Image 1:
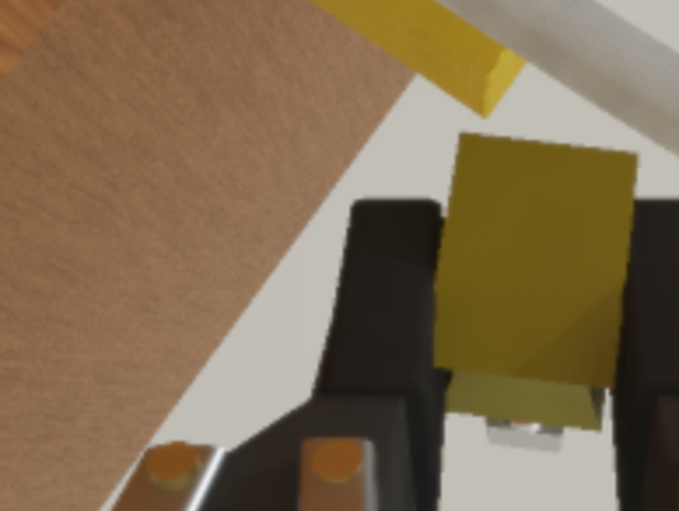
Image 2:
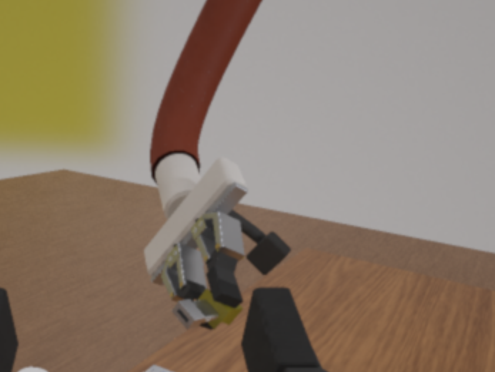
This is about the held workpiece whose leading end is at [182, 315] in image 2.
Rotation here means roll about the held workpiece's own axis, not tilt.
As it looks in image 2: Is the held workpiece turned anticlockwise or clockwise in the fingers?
anticlockwise
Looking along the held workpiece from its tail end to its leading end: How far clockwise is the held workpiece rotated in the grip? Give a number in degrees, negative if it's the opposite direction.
7
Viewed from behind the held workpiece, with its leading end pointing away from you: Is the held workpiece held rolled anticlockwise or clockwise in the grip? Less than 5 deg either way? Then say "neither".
clockwise
